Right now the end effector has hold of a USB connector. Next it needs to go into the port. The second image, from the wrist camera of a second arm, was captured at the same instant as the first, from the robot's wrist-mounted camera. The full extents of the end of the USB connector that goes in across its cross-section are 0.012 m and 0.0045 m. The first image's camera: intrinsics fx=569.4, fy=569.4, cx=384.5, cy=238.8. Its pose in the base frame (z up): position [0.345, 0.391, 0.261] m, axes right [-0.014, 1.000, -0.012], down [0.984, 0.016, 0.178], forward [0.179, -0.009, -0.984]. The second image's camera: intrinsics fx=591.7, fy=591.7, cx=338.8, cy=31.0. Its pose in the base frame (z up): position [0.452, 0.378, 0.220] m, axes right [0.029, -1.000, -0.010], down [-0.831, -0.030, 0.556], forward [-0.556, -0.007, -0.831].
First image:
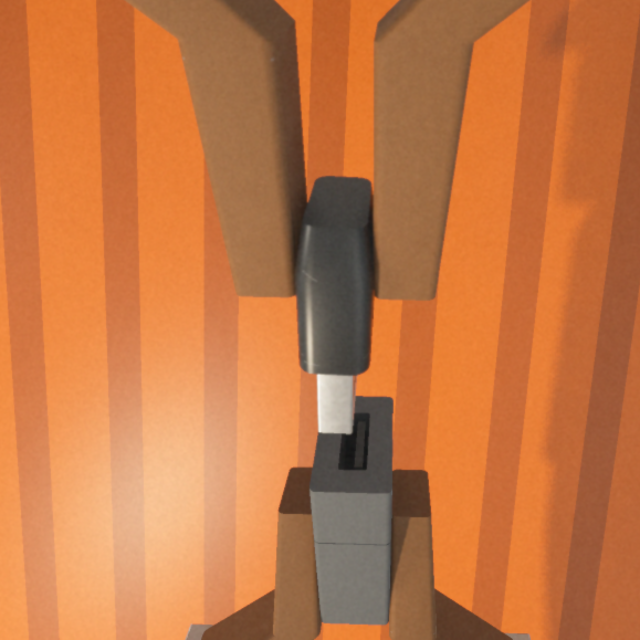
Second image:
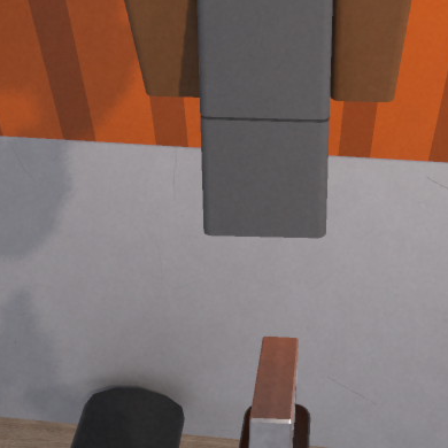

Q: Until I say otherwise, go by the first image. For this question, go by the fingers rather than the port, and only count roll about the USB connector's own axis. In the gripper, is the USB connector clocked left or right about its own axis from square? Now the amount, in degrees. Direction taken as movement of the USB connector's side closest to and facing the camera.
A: 0°
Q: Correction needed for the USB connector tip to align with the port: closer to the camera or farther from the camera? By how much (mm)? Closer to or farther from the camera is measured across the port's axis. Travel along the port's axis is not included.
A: 8.9 mm farther
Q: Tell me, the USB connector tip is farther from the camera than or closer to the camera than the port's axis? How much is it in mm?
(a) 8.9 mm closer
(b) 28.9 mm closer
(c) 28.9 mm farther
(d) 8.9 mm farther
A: a
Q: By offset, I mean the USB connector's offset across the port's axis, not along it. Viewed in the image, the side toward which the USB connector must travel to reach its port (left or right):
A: Right
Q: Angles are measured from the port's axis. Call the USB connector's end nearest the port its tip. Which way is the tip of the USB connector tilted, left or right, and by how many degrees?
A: Left, 2 degrees
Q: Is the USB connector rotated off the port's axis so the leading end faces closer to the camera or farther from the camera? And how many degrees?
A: 0°
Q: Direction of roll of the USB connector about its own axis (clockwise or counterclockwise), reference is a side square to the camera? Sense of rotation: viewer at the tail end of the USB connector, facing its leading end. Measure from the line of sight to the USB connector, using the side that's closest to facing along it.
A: Clockwise
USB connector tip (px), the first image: (339, 400)
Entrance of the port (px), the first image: (354, 439)
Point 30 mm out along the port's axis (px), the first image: (351, 295)
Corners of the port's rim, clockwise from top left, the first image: (344, 412), (370, 413), (366, 470), (337, 469)
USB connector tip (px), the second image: (276, 374)
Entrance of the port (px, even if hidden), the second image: (273, 187)
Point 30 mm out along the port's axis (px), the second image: (273, 390)
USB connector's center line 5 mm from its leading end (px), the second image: (274, 410)
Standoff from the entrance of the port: 18.5 mm
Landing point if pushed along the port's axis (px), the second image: (277, 231)
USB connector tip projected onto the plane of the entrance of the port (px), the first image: (342, 486)
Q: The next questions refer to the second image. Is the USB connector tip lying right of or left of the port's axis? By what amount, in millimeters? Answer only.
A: 0.4 mm right
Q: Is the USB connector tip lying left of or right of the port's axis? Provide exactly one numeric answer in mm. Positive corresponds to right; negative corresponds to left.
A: 0.4
